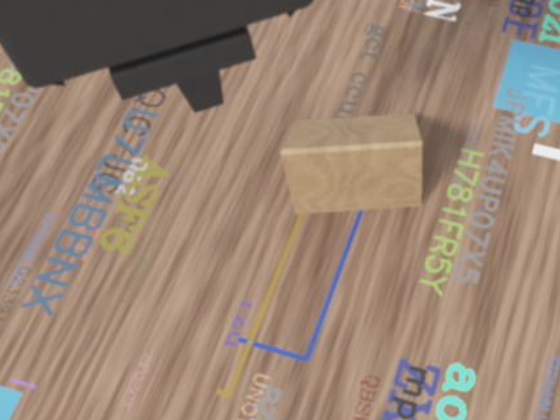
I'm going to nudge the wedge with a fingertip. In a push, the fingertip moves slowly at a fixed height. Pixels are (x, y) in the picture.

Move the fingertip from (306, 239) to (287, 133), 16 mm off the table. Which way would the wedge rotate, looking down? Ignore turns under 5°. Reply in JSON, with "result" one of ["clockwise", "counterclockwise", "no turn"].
{"result": "clockwise"}

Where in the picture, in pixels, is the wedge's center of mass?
(355, 157)

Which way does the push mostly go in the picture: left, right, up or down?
up
